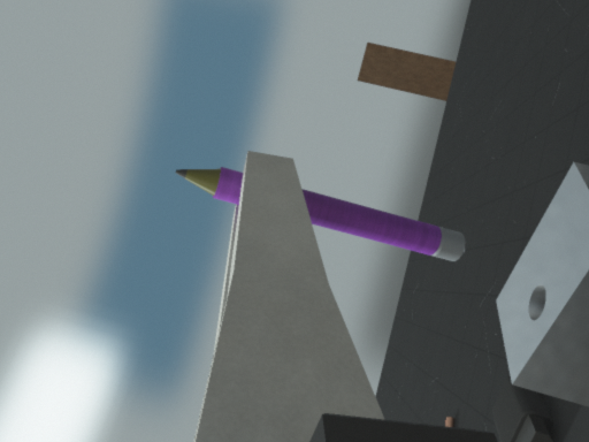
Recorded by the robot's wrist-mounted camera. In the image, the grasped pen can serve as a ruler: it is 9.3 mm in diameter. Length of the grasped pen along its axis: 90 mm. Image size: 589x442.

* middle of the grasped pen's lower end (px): (458, 247)
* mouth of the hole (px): (537, 302)
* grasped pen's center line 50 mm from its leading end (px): (308, 207)
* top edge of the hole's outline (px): (541, 284)
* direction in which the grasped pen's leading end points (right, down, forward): [0.95, 0.25, 0.18]
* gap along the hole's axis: 26 mm
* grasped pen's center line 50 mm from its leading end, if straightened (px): (302, 206)
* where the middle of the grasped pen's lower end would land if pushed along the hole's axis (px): (544, 270)

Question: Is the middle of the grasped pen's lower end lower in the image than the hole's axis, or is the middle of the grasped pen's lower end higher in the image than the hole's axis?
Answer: higher

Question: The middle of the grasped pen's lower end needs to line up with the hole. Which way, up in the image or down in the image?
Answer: down

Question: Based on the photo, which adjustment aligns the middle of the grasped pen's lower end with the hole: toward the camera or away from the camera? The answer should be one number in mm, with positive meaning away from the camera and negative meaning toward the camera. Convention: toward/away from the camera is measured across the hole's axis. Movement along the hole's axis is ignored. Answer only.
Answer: -1

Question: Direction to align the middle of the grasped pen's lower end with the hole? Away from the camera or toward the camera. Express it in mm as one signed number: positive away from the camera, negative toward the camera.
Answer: -1

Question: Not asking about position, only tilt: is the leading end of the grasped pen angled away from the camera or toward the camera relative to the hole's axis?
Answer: away

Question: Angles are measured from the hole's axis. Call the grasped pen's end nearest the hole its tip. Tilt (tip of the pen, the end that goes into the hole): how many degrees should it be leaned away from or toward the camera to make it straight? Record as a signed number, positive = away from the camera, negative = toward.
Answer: -17.0°
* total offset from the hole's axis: 10 mm
